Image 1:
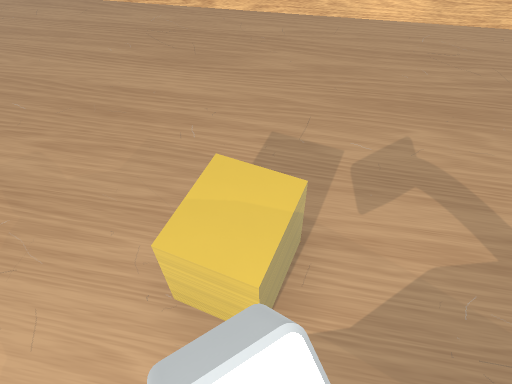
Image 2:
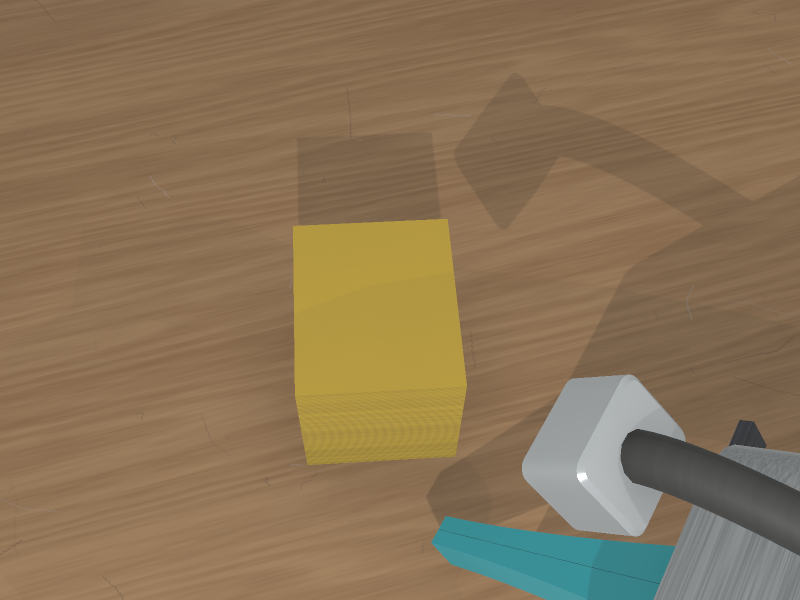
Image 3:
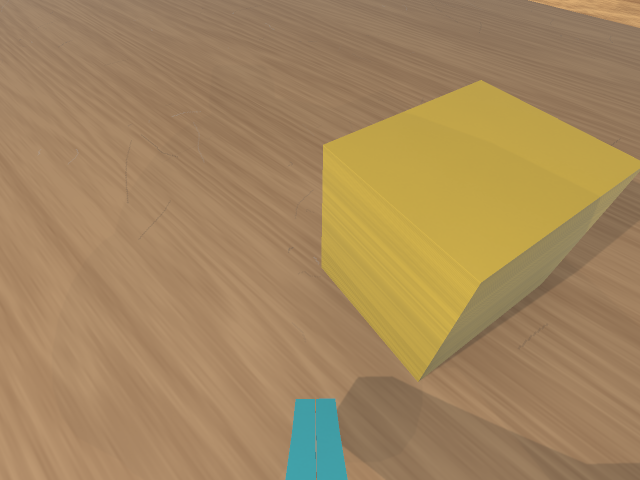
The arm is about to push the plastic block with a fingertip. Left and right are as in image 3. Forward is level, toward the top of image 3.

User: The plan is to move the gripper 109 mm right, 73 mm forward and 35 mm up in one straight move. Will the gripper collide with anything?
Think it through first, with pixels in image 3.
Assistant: Path of the gripper's tip: (315, 417) to (612, 180)
Height above the table: 13 mm to 49 mm
After 34 mm, a finger hits the plastic block at (420, 330).
Answer: Yes.

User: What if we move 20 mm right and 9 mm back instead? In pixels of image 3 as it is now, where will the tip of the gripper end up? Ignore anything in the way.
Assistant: (381, 451)

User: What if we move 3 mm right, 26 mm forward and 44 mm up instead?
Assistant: (327, 268)
